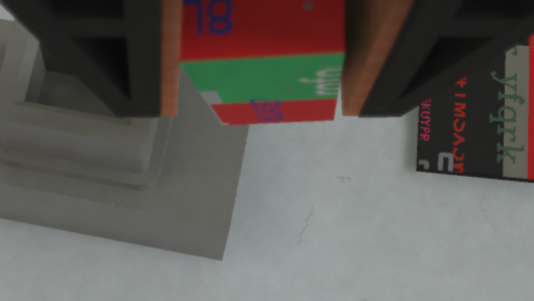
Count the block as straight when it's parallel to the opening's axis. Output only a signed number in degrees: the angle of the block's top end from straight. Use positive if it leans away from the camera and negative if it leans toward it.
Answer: -16
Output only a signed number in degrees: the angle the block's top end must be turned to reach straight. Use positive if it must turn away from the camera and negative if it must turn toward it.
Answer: 16
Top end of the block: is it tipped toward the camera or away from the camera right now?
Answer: toward
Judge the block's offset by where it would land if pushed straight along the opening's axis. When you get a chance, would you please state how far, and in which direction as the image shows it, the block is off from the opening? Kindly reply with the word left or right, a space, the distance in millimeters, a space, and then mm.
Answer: right 29.0 mm
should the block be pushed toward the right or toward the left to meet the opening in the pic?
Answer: toward the left
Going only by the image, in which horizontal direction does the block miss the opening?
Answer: Rightward
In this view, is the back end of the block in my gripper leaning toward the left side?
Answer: Yes
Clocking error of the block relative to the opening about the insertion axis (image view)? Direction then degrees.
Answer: CCW 11 deg
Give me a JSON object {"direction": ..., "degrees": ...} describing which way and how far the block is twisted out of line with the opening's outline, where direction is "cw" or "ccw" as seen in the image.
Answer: {"direction": "ccw", "degrees": 11}
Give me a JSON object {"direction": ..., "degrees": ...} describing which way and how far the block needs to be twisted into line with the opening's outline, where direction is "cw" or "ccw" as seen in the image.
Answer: {"direction": "cw", "degrees": 11}
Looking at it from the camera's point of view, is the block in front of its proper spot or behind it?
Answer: front
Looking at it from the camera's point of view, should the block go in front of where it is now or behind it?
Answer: behind
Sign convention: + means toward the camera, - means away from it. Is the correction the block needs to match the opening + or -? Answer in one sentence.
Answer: The correction is -.
